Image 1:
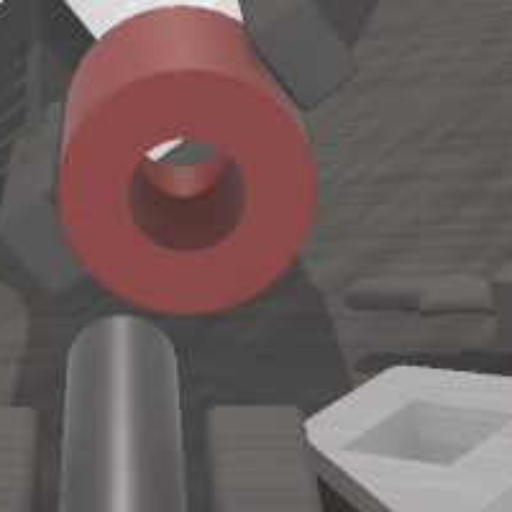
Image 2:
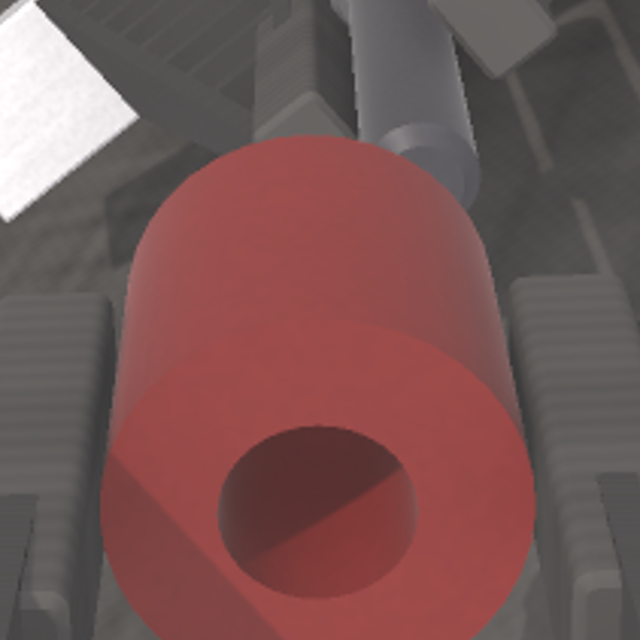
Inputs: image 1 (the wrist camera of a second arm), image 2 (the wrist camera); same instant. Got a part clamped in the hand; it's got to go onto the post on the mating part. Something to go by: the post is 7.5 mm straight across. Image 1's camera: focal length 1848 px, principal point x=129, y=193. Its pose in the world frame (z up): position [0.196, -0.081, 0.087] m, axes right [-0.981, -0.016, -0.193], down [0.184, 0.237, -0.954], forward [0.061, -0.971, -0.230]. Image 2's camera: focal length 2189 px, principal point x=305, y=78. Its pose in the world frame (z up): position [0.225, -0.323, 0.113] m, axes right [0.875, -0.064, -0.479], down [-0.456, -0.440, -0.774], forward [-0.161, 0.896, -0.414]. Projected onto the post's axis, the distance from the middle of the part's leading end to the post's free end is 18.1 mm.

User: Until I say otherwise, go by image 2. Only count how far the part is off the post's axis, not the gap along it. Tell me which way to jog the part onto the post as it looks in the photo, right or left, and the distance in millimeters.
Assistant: Right, 7.2 millimeters
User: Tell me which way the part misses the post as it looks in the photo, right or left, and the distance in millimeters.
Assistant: Left, 7.2 millimeters
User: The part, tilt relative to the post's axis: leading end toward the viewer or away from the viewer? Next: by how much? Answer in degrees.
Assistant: 1.1 degrees toward
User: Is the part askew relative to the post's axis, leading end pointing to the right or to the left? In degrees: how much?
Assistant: 0.2 degrees left
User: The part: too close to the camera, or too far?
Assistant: Too close
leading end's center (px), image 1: x=186, y=195
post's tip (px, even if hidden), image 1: x=122, y=358
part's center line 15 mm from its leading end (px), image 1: x=181, y=137
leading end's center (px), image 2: x=310, y=301
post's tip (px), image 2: x=422, y=184
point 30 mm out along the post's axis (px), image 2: x=457, y=420
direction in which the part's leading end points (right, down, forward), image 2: [-0.01, -0.37, 0.93]
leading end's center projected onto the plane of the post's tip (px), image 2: x=307, y=173
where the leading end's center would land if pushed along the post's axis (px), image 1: x=196, y=288
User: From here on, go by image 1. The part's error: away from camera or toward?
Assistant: Toward the camera.
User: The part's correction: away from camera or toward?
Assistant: Away from the camera.
